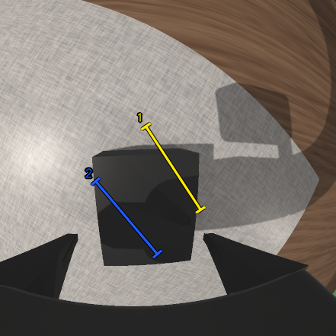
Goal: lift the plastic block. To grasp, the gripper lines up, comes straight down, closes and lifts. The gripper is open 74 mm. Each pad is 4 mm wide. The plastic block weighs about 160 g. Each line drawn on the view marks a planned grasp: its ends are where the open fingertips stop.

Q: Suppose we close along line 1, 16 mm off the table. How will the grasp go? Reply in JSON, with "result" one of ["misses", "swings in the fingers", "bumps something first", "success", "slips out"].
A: {"result": "slips out"}
